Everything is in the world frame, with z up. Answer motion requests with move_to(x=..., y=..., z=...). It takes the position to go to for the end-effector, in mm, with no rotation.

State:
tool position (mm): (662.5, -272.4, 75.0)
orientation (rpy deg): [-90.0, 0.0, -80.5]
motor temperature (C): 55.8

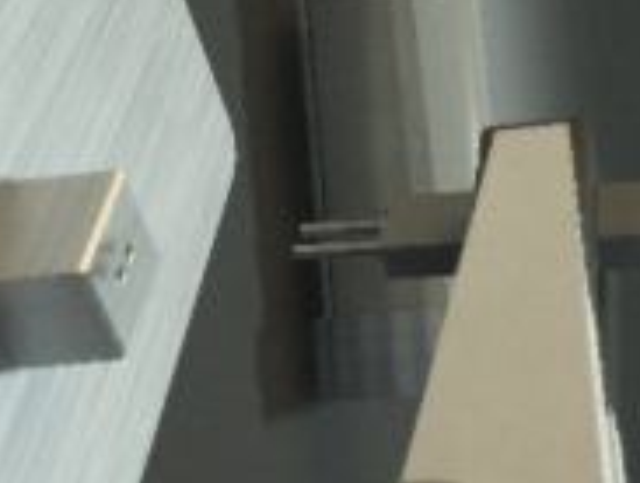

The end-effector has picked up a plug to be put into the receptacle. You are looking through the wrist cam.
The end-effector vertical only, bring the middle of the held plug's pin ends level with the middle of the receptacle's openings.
move_to(x=662.5, y=-272.4, z=62.7)
